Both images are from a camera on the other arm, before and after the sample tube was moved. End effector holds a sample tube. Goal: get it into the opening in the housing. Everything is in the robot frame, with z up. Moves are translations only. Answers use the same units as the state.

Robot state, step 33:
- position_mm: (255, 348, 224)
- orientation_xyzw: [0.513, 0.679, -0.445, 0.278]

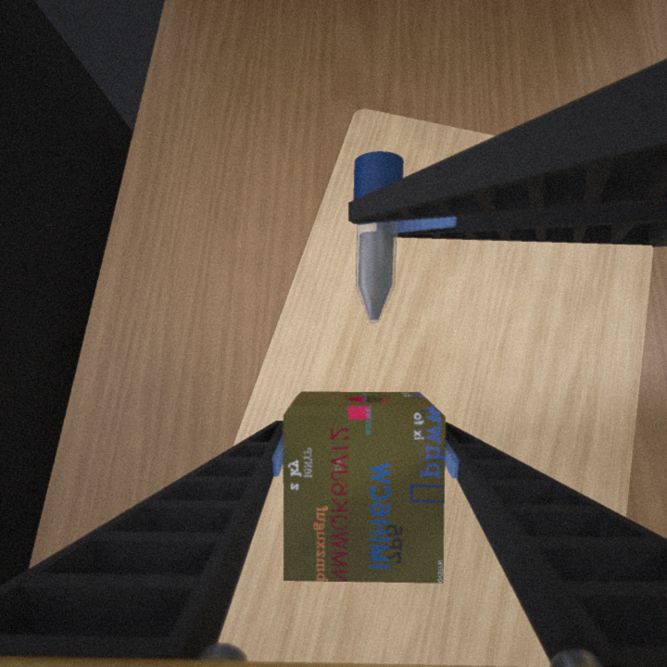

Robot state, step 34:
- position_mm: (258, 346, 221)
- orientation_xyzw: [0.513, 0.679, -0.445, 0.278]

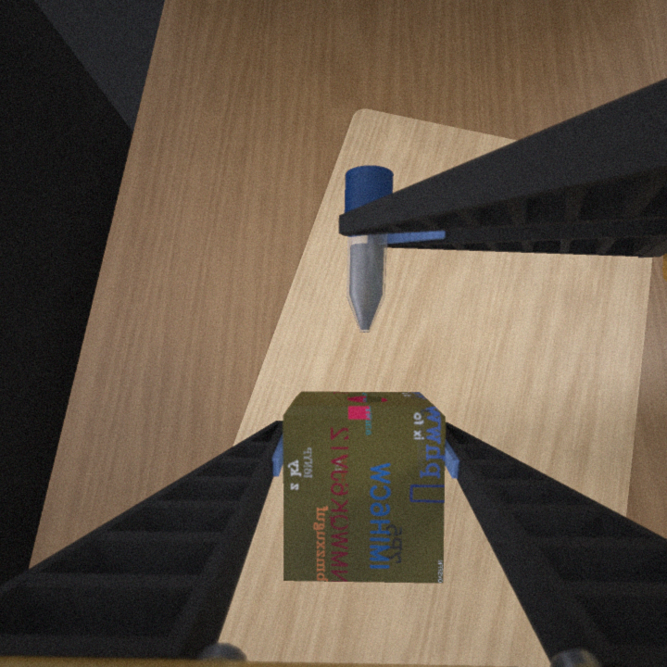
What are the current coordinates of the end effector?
(258, 346, 221)
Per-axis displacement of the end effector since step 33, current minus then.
(3, -2, -3)
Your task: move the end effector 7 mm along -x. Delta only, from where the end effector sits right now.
(-7, 0, 0)
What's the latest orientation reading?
[0.513, 0.679, -0.445, 0.278]
